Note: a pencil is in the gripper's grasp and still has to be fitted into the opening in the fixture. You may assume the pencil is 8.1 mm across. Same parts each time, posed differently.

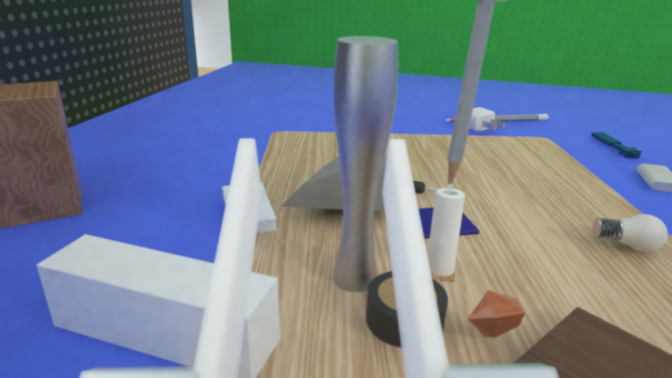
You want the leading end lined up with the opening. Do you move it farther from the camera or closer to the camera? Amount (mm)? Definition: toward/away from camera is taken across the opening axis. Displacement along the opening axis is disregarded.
4 mm farther

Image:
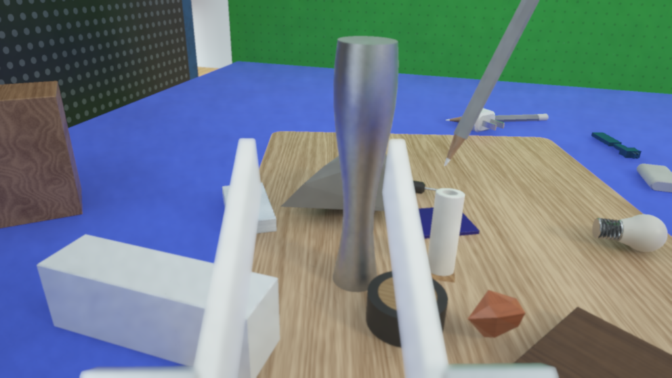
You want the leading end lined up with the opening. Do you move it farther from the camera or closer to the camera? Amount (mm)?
2 mm closer

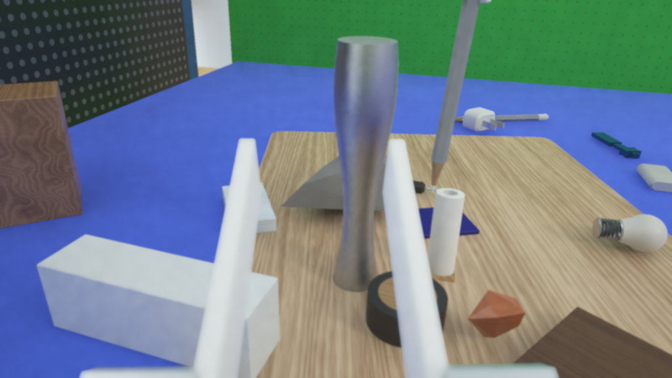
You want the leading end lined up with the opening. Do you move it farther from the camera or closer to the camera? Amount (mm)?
7 mm farther

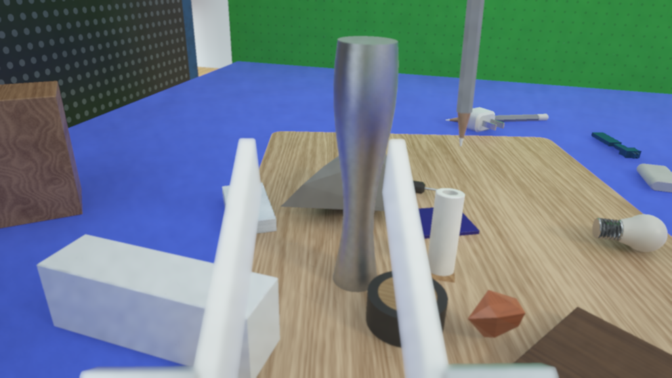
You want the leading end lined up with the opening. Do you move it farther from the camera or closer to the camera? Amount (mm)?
4 mm farther

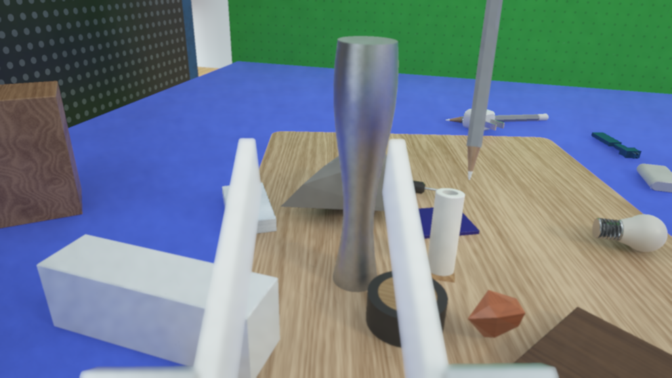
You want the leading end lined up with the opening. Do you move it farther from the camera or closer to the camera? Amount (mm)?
1 mm farther

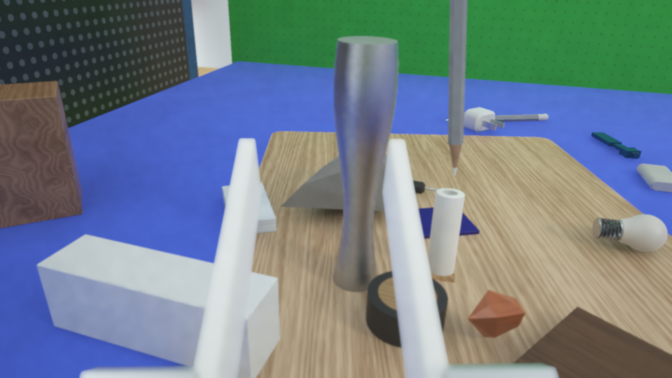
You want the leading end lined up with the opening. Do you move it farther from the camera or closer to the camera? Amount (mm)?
3 mm farther

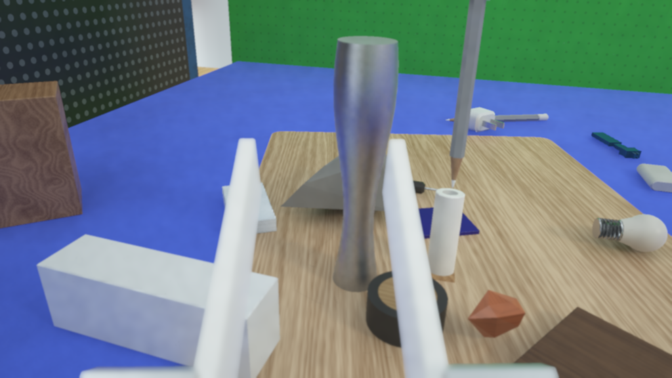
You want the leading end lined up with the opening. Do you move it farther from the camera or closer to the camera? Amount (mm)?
4 mm closer

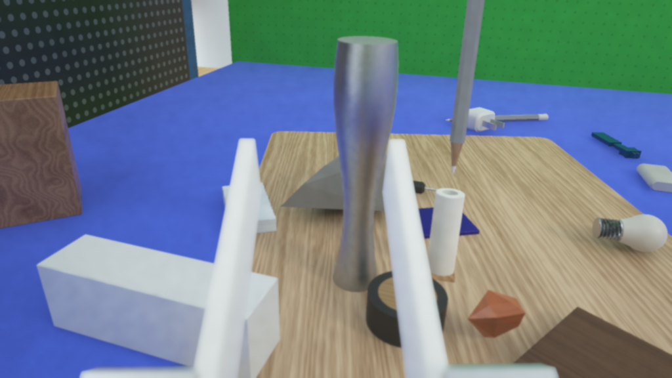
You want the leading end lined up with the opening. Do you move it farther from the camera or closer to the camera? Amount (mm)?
0 mm
